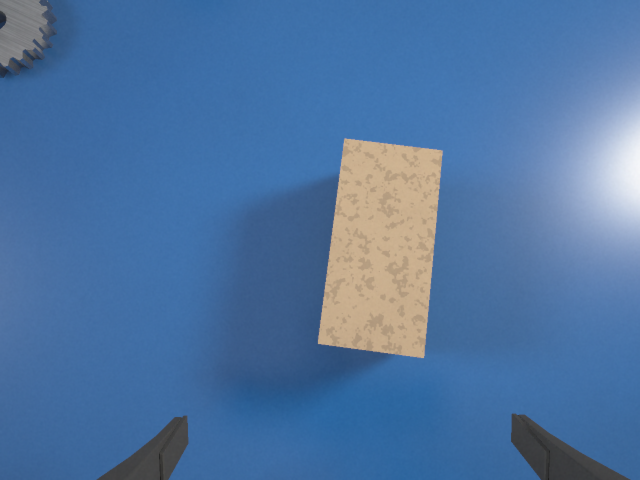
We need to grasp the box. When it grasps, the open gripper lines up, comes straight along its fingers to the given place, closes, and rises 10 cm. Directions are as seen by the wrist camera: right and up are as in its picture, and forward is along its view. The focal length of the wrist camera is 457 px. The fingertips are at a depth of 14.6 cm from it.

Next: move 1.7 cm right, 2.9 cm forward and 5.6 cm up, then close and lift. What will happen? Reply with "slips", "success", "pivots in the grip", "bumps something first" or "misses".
success

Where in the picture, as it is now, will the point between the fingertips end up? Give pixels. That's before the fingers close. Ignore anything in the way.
(387, 249)

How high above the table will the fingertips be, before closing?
3.7 cm
